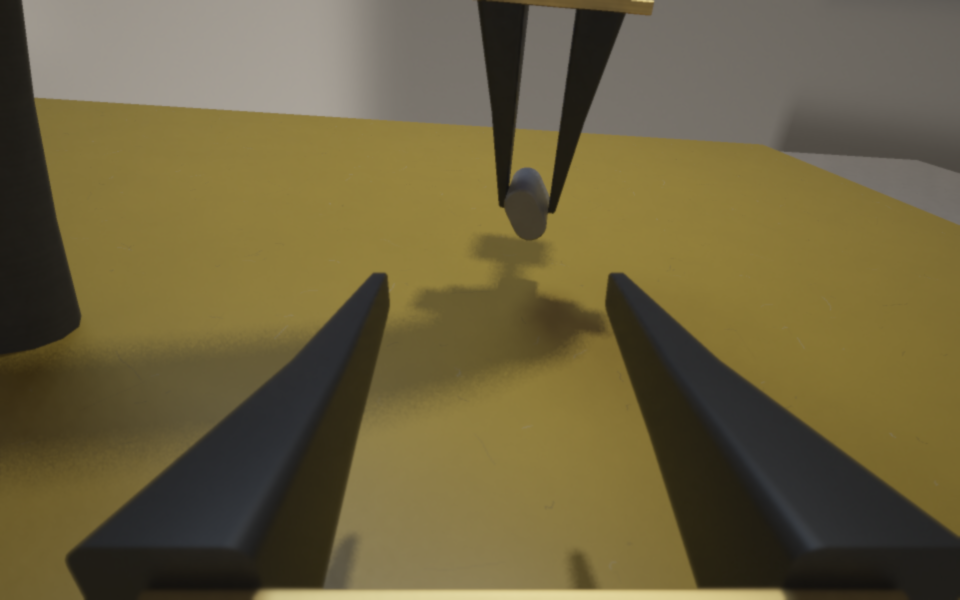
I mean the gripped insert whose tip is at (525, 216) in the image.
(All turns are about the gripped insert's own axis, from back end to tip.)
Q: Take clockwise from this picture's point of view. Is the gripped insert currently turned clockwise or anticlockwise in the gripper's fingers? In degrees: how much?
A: anticlockwise, 30.5°
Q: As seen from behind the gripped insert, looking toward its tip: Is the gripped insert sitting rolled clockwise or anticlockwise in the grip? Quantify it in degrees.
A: clockwise, 30.5°
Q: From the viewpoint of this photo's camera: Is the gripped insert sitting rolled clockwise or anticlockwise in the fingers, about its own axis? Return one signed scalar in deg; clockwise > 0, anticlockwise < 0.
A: -30.5
